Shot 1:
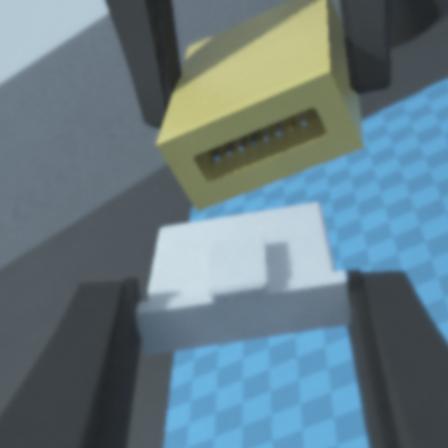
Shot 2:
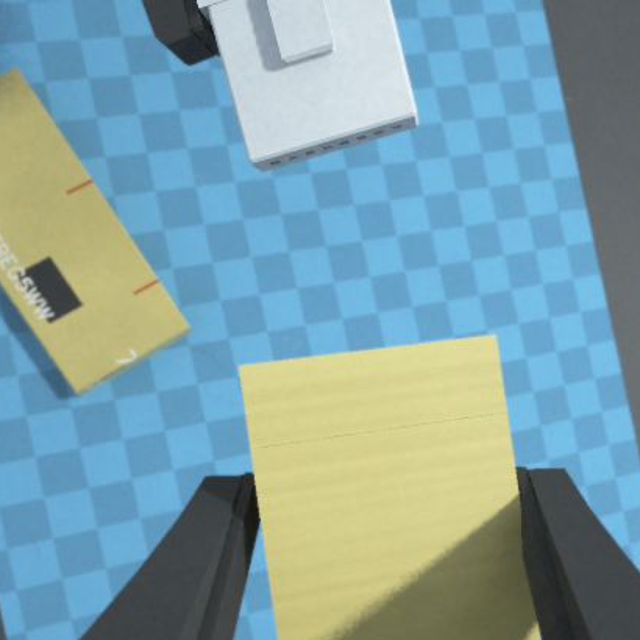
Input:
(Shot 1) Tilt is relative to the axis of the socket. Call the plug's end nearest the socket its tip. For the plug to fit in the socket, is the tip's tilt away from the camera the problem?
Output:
Yes
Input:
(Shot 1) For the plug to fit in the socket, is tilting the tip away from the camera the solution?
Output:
No
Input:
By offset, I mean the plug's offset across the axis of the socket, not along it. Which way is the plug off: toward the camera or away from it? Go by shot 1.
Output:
Toward the camera, 1.6 mm.
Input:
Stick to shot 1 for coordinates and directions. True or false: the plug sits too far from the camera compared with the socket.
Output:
False
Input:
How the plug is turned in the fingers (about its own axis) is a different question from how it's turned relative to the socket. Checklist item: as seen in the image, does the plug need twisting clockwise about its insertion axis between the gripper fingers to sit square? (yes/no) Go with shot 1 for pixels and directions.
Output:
Yes
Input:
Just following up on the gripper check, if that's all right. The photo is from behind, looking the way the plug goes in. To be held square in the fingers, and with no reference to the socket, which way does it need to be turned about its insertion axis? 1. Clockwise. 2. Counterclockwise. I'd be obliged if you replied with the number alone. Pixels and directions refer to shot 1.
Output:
1
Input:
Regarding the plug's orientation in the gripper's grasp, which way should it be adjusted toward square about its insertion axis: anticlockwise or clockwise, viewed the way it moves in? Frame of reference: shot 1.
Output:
Clockwise
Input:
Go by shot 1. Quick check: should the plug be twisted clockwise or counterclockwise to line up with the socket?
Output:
counterclockwise
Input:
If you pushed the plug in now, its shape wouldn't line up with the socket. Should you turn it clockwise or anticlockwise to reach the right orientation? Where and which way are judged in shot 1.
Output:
Turn it anticlockwise.
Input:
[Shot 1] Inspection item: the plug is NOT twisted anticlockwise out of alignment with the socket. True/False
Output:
True
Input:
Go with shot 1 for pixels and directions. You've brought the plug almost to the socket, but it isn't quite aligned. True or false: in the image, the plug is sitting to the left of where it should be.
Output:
True
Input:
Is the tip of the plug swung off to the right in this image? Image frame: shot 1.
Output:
No.
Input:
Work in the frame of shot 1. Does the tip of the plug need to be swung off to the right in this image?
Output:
Yes.
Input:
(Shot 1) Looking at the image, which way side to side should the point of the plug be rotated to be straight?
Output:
Right
